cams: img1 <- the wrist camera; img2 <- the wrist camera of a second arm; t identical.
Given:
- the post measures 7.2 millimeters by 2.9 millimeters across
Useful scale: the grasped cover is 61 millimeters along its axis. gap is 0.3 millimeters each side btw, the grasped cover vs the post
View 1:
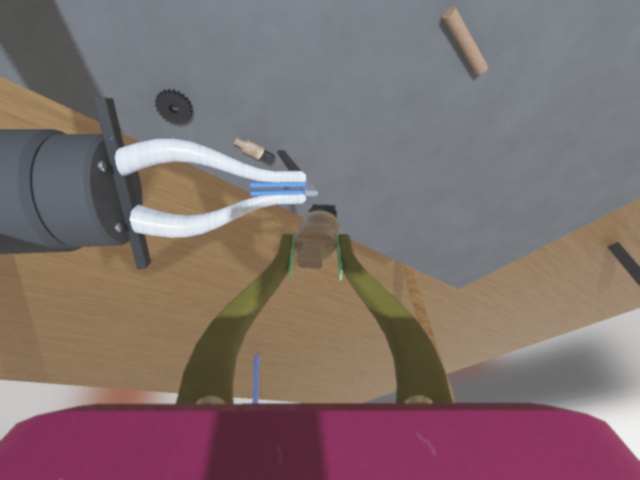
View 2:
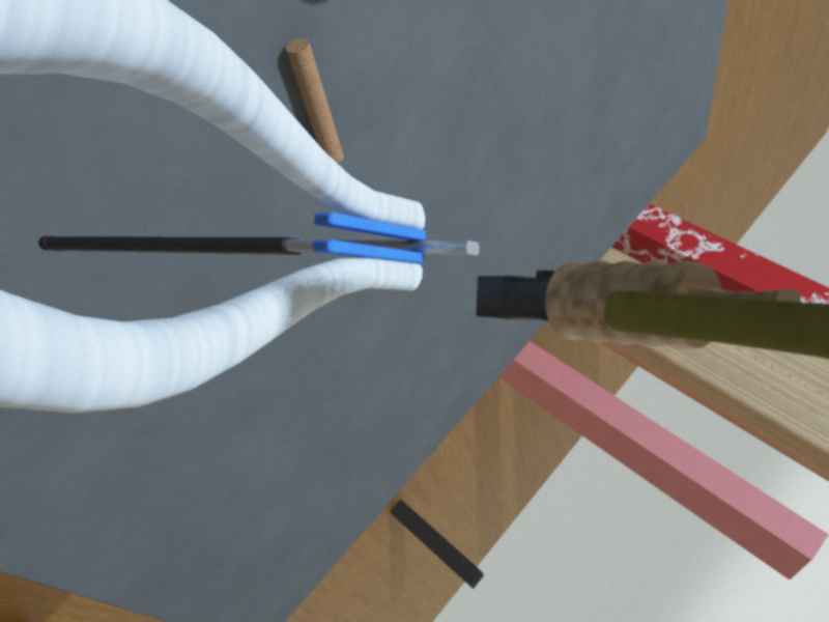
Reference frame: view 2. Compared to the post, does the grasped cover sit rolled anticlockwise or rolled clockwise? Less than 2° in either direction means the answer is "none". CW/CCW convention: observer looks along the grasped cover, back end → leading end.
none

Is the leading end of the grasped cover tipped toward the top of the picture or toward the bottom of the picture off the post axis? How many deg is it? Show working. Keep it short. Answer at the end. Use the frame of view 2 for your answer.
Leading end at (495, 296)
20 mm back along its center line: (571, 300)
If it were straight, that would be at (585, 300)
The difference has a component of 1.1 px toward the top of the picture
At about 4.84 px/mm, that's 1.1 / 4.84 = 0.2 mm
Its back end leans asin(0.2 / 20) = 1° that way, so its leading end points toward the bottom of the picture
=> 1° down

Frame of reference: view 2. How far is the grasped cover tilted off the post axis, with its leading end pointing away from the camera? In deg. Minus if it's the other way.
19

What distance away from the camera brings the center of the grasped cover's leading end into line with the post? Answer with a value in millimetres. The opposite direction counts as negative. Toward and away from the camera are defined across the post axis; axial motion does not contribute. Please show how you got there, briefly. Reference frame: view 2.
View 2: leading end at (495, 296), post at (473, 248)
View 1: leading end at (323, 211), post at (311, 193)
Let g be the gap along the axis, d the offset away from view 2's camera, and s the offset downward in view 2
s ≈ 10.6 mm
In view 2 it looks 5.2 mm out along the axis: 0.92 g + 0.39 d - 0.01 s = 5.2
In view 1 it looks -0.8 mm across the axis (right is positive): 0.84 d - 0.55 s = -0.8
Solving: g = 3.2 mm, d = 6.0 mm
=> -6.0
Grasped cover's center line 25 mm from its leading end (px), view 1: (319, 228)
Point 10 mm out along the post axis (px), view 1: (315, 198)
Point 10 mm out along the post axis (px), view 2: (516, 248)
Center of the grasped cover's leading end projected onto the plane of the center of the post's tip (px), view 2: (481, 296)
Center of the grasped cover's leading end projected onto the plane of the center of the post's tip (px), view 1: (322, 209)
